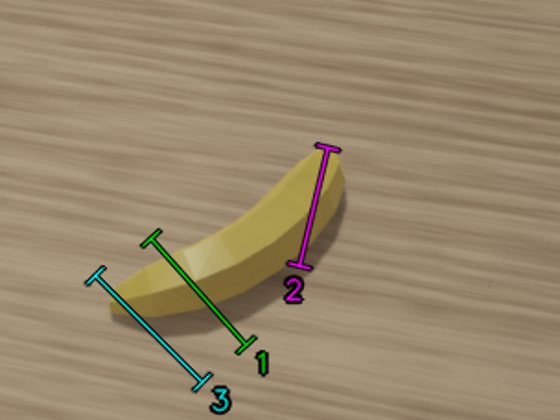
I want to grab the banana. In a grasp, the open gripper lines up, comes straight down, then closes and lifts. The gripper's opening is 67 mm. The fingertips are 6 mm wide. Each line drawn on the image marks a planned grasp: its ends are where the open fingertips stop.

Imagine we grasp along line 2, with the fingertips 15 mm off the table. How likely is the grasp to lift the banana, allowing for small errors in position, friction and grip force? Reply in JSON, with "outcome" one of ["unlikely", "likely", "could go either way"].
{"outcome": "unlikely"}
